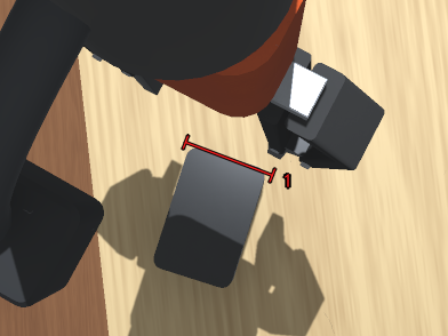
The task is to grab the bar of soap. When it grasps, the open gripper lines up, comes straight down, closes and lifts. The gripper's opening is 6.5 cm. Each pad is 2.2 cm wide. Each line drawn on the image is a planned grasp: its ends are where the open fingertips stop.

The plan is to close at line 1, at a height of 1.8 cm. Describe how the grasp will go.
It's held firmly, and lifts cleanly.
